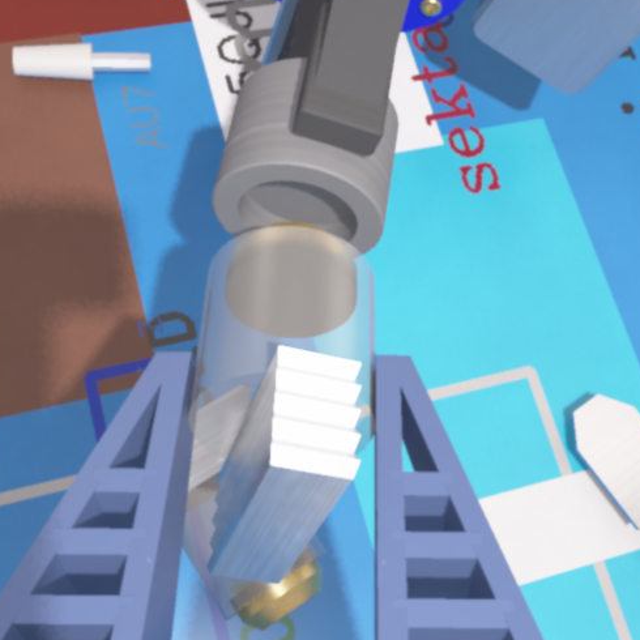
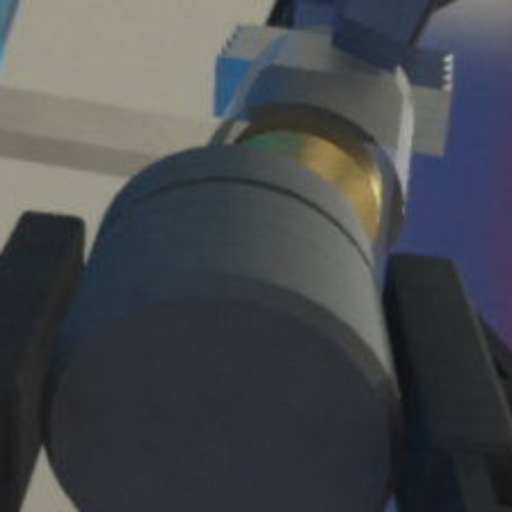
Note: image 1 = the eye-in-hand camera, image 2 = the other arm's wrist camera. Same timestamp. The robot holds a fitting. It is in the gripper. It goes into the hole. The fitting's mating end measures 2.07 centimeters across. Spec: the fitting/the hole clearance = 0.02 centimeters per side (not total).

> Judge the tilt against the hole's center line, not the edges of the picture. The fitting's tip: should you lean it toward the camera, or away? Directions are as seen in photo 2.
toward
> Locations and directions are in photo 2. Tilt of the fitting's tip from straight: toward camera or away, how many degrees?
Away, 3°
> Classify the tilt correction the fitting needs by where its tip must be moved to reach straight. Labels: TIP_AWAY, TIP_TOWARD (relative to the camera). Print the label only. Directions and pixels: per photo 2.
TIP_TOWARD
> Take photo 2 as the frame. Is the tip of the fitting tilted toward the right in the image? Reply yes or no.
no
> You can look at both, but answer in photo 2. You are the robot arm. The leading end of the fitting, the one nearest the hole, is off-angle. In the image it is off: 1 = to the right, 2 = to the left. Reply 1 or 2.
2
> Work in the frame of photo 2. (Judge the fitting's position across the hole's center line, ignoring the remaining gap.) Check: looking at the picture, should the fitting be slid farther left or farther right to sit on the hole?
Farther left
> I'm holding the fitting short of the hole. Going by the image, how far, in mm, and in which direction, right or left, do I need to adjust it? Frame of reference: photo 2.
6.3 mm, left
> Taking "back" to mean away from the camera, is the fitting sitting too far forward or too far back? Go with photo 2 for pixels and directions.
too far back
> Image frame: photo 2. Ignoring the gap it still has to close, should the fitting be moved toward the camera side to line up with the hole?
Yes
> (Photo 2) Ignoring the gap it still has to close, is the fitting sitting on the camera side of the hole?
No
